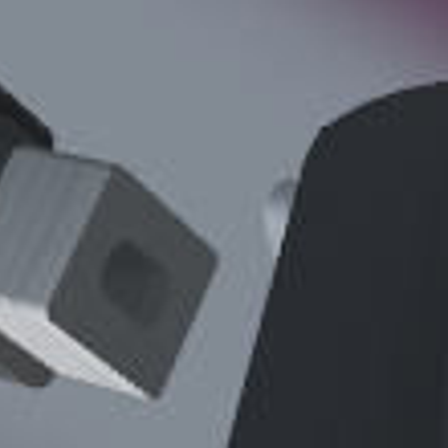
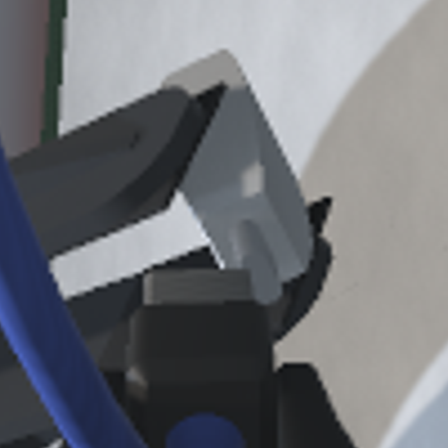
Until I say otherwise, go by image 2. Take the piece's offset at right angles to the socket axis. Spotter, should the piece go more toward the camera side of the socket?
No

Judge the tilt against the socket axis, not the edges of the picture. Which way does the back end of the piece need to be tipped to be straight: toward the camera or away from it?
The back end needs to be tipped away from the camera.

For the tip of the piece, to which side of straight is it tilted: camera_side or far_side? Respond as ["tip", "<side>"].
["tip", "far_side"]

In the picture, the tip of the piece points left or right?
right

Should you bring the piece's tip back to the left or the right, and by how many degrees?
The left, 4°

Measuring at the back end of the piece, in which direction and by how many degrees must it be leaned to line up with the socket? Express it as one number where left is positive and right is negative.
-4°

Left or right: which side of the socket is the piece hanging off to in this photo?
right

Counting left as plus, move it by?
7 mm
